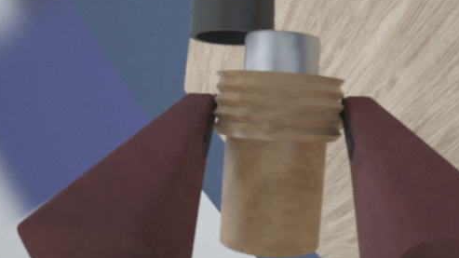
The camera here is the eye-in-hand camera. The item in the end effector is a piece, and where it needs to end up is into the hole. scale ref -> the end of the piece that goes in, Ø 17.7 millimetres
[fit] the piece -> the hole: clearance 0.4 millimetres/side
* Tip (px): (283, 36)
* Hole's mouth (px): (231, 38)
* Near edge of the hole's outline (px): (229, 30)
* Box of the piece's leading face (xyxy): [247, 30, 319, 42]
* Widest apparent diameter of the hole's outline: 73 px
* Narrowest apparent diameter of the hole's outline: 14 px
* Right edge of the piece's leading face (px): (319, 39)
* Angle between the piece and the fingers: 56 degrees
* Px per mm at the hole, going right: 3.9
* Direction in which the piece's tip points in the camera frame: [0.07, -0.99, 0.12]
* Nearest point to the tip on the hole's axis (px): (231, 42)
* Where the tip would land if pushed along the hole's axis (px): (283, 32)

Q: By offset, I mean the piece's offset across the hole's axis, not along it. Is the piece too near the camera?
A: Yes

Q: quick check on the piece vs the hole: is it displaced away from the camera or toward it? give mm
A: toward the camera, 8.9 mm

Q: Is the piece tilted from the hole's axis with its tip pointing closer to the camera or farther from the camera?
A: Closer

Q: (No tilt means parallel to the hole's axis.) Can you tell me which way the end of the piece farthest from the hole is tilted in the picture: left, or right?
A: Left

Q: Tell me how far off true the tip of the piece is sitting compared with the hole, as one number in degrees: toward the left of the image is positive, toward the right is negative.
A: -3°
